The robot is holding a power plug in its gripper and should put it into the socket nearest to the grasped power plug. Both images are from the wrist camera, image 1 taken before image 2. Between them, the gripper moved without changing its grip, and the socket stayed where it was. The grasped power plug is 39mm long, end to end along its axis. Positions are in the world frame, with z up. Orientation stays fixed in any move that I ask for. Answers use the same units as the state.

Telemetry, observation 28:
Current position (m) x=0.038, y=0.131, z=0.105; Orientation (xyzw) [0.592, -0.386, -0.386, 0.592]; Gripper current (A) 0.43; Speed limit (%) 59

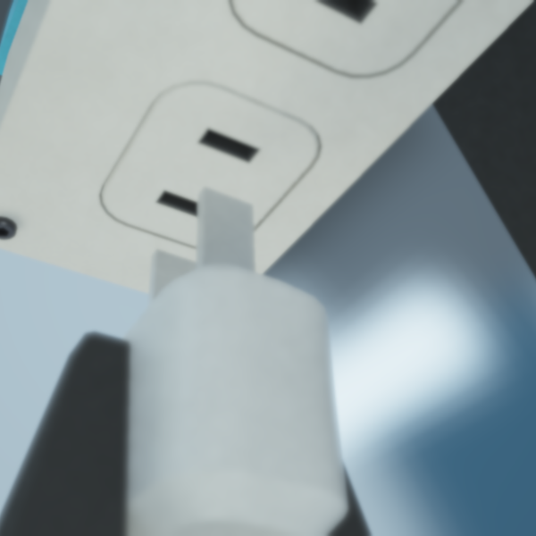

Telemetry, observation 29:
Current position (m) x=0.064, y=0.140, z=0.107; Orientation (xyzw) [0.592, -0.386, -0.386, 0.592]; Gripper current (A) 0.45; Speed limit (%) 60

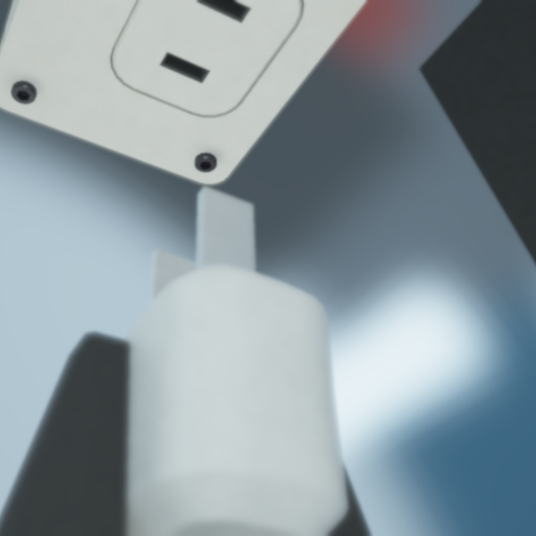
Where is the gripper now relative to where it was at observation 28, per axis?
x=0.026, y=0.009, z=0.002
